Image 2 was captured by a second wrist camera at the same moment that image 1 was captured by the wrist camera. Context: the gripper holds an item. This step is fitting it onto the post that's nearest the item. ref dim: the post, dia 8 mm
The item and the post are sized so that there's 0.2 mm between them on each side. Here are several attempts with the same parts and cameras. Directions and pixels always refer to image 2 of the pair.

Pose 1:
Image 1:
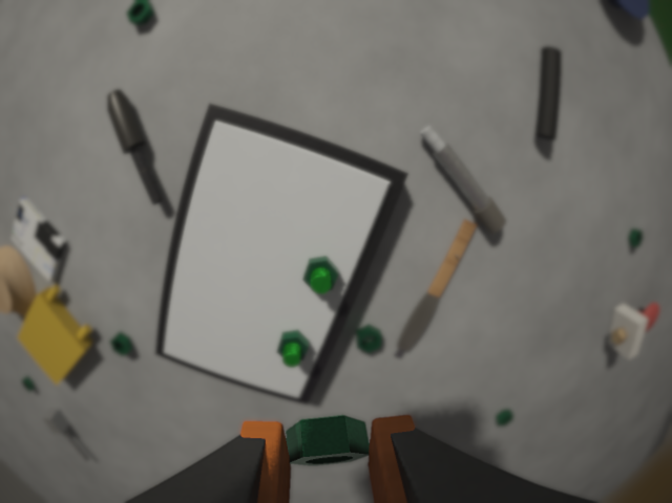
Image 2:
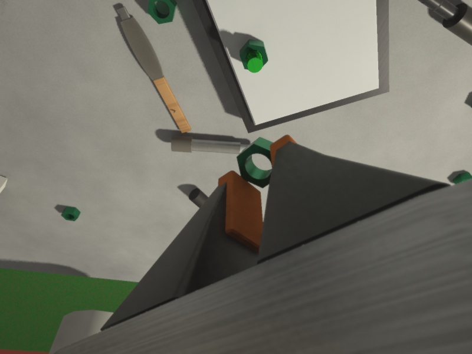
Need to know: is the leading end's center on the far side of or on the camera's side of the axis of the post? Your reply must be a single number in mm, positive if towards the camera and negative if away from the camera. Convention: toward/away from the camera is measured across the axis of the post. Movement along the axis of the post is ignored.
0.0
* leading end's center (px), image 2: [264, 158]
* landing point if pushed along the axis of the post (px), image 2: [254, 65]

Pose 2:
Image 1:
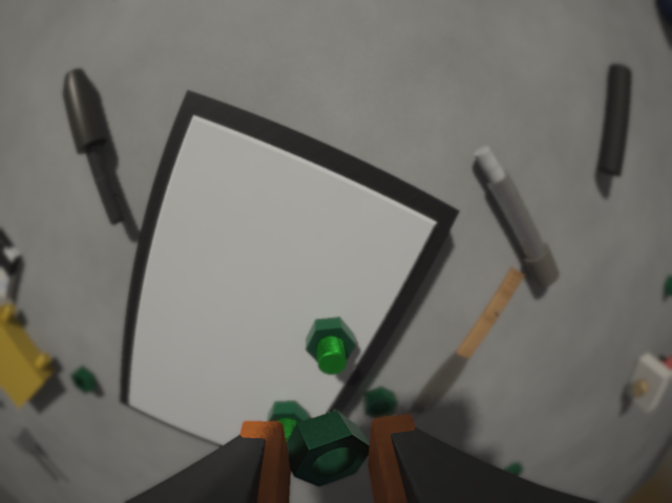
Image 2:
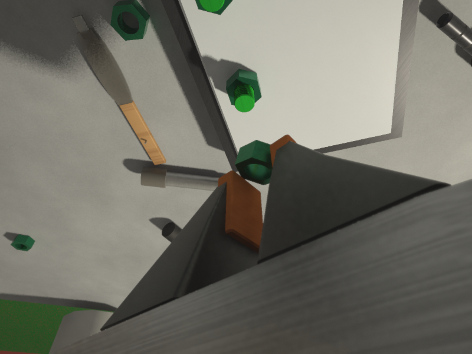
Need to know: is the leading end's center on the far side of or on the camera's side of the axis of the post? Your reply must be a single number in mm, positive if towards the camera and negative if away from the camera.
-1.2
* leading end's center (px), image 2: [262, 154]
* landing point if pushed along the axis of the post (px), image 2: [257, 105]

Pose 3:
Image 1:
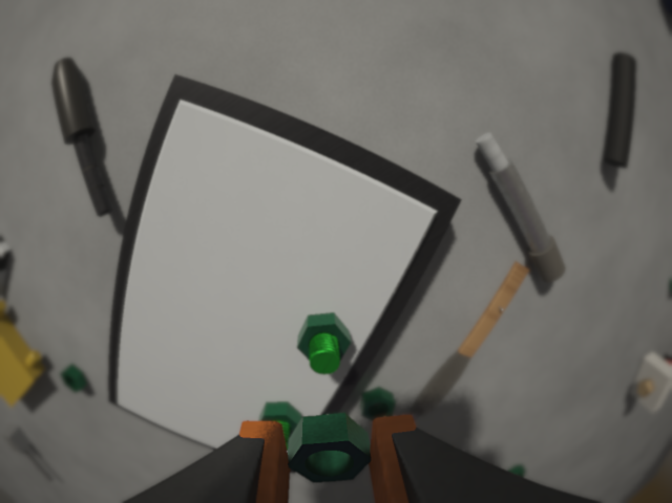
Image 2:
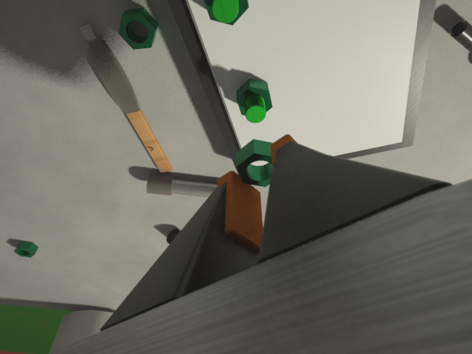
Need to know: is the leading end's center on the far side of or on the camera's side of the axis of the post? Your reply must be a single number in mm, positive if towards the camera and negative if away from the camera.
0.0
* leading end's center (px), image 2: [258, 156]
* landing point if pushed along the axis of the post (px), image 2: [255, 114]

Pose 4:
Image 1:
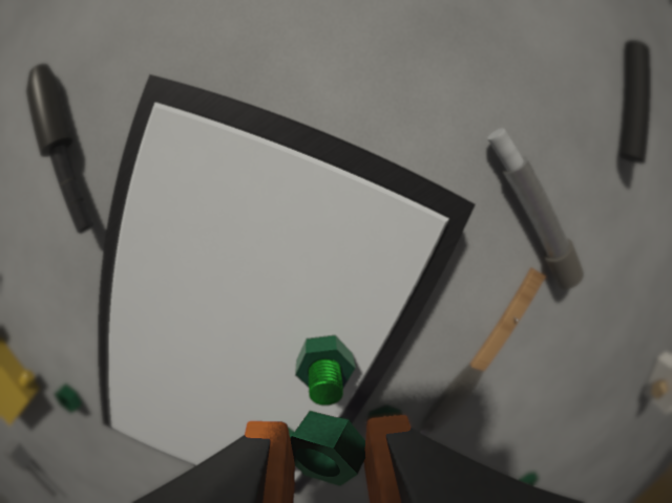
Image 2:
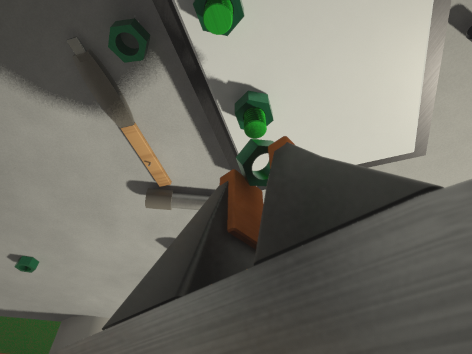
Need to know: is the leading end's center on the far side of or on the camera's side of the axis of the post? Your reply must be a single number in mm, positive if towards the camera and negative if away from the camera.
-1.5
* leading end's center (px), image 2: [257, 158]
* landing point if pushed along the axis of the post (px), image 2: [255, 133]
